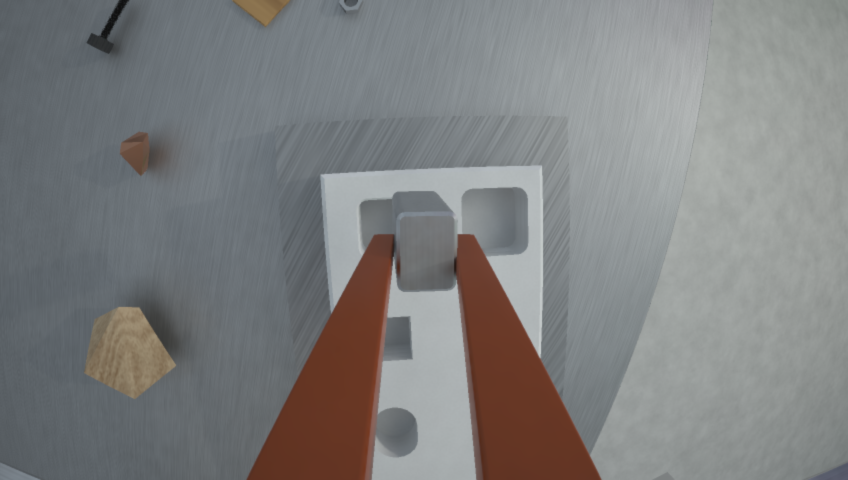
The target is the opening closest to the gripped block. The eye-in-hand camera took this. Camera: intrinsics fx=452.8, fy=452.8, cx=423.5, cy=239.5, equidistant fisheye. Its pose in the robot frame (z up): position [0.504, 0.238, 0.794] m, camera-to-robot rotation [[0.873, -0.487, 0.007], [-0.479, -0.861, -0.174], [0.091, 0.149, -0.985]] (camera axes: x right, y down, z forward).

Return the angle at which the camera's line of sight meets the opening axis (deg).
7
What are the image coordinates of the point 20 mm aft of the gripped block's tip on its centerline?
[421, 238]
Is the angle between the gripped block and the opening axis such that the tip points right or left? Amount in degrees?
0°
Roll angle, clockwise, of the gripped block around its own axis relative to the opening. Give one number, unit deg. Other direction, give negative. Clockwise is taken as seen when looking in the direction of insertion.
2
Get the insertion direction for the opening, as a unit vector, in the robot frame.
[0.00, 0.00, -1.00]
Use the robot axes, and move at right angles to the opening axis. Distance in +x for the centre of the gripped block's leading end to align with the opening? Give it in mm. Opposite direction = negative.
-11.7
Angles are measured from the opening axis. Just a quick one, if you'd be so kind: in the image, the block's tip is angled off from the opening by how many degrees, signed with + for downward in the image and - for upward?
-5°
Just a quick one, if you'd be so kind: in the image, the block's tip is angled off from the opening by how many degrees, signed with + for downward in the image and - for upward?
-5°
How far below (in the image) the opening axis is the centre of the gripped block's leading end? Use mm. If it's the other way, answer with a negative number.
-5.9
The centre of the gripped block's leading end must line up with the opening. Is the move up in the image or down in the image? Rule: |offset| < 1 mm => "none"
Down
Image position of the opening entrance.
[381, 228]
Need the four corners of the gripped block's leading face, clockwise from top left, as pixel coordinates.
[394, 193], [435, 193], [435, 248], [395, 249]
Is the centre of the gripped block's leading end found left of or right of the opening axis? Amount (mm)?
10.1 mm right
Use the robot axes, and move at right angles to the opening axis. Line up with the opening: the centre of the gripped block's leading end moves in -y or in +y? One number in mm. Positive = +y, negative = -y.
-0.4
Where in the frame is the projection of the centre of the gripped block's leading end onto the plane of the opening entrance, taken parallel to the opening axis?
[408, 211]
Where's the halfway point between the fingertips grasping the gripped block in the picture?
[423, 239]
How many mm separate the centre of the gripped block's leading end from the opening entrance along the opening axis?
Can't tell exactly from nearly end-on: probably 25 to 42 mm. A side view would settle it.
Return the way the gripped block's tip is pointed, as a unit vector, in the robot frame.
[0.04, 0.08, -1.00]
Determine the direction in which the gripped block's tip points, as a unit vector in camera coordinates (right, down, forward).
[-0.09, -0.24, 0.97]
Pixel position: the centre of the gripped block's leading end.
[415, 221]
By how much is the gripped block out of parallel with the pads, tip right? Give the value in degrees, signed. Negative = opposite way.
-5
